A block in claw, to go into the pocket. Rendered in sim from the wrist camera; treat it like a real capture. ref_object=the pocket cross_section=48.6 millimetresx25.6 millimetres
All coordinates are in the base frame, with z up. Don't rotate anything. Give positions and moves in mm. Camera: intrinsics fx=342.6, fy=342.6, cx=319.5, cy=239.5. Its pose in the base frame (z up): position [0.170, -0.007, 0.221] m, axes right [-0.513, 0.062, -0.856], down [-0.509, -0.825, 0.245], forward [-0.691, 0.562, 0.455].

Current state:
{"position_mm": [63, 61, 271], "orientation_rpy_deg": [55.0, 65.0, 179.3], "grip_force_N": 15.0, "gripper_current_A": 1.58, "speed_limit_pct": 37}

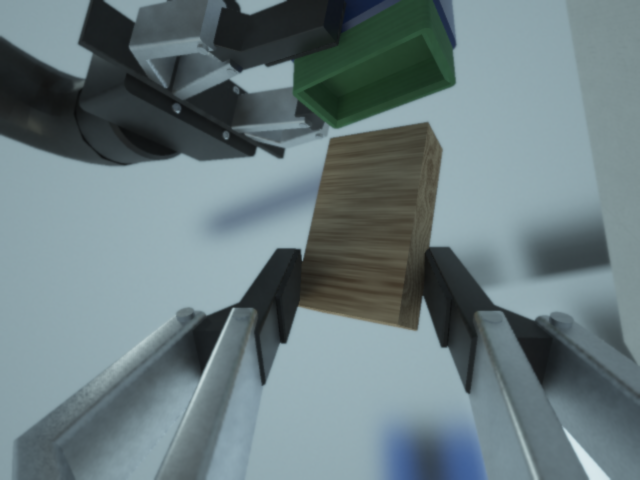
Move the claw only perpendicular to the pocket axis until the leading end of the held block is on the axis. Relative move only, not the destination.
[13, -5, 0]
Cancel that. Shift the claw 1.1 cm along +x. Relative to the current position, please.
[11, 0, 0]
